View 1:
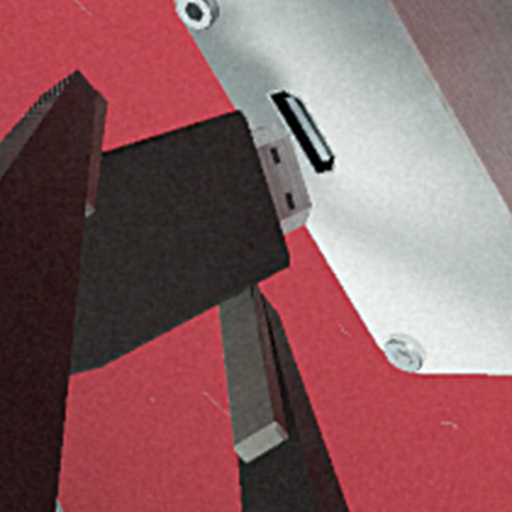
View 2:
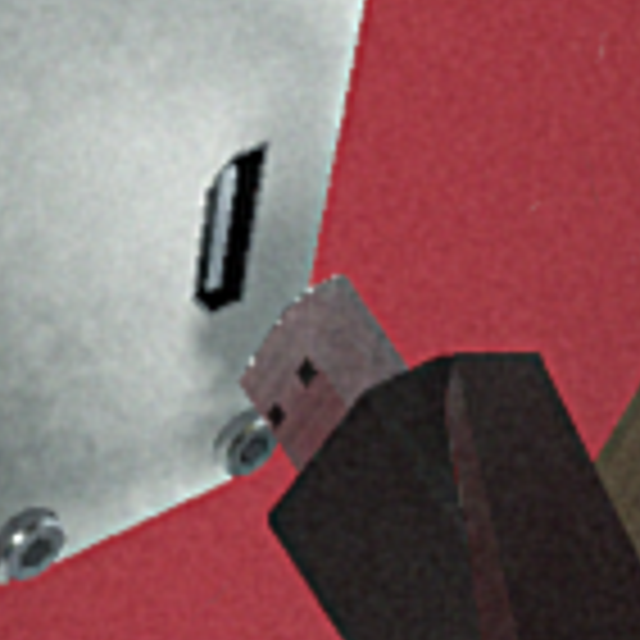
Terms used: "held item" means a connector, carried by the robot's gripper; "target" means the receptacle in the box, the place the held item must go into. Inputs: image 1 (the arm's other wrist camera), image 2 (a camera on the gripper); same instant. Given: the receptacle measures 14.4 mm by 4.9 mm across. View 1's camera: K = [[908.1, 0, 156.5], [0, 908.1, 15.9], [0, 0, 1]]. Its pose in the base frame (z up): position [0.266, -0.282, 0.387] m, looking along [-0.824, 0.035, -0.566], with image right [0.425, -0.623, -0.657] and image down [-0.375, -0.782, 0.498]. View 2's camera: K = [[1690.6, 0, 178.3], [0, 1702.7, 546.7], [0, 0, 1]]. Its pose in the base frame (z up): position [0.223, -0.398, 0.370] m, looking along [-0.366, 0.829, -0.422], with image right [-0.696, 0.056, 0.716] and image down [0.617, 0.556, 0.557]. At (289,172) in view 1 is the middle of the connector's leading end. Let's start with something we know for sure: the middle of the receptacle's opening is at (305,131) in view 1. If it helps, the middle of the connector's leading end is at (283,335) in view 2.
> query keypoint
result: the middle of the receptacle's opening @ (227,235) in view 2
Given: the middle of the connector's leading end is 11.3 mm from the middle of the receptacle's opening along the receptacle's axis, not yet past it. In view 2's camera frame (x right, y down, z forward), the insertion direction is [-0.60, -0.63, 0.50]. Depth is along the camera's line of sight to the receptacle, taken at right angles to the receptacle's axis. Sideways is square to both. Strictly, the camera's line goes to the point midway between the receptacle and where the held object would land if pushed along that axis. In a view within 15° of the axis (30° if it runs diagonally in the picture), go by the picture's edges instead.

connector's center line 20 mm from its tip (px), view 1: (189,214)
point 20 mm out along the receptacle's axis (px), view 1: (237,214)
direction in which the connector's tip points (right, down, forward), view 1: [0.71, -0.13, 0.70]
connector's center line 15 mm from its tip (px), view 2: (398,507)
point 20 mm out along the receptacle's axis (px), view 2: (401,388)
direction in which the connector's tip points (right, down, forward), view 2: [-0.52, -0.83, 0.21]
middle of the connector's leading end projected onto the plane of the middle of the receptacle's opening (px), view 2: (188,249)
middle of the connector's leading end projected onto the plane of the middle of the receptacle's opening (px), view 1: (325,127)
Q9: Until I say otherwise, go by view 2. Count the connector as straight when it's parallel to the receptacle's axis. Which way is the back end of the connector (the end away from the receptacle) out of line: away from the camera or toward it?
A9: Away from the camera
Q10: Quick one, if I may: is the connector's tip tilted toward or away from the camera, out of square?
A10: Toward
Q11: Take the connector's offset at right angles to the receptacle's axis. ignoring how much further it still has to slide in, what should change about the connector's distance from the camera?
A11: make it farther
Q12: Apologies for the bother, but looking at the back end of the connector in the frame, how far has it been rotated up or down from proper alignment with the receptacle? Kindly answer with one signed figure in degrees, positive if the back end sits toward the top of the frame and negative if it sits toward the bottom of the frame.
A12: -14°
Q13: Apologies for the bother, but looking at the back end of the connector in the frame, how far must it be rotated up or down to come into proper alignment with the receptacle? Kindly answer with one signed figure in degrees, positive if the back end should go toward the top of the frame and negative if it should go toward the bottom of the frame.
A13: +14°
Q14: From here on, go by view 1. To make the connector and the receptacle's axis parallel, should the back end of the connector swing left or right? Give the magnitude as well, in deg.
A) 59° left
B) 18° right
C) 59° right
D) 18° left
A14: B
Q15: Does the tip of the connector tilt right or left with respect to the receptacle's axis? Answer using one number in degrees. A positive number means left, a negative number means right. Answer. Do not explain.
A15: -18
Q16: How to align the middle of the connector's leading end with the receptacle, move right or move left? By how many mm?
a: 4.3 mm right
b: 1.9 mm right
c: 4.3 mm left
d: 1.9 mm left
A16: d
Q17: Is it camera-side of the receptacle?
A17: Yes.
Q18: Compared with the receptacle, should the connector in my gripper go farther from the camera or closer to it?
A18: It should go farther from the camera.
